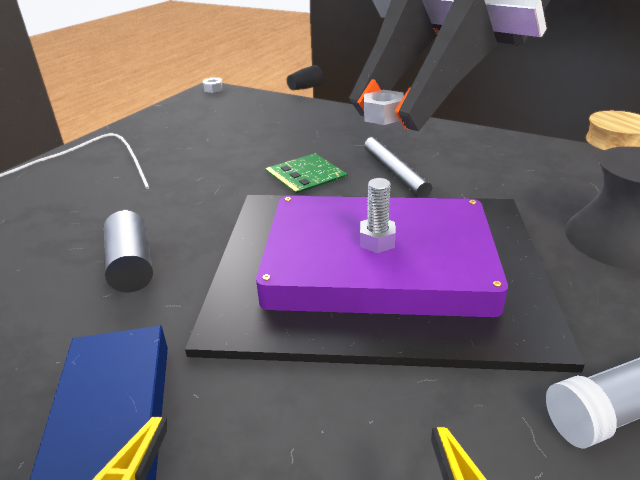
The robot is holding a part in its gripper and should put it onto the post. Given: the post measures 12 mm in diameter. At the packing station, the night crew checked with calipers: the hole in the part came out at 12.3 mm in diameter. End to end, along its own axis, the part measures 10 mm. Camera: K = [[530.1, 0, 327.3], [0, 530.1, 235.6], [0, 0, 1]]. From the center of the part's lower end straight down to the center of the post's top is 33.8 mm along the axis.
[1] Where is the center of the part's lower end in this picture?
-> (384, 117)

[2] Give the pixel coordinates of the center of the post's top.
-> (379, 182)

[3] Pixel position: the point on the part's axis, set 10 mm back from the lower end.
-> (383, 97)

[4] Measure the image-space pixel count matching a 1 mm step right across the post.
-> 1.9

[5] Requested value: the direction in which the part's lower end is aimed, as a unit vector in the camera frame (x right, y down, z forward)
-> [0.07, 0.83, 0.55]

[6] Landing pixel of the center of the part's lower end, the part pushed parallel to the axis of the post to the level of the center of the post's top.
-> (381, 177)

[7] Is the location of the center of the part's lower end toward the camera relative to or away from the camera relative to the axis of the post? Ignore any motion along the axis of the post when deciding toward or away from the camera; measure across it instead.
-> Away

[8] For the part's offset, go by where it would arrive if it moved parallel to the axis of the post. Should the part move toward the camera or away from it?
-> toward

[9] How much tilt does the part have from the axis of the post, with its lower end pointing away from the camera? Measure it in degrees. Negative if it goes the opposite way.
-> 0
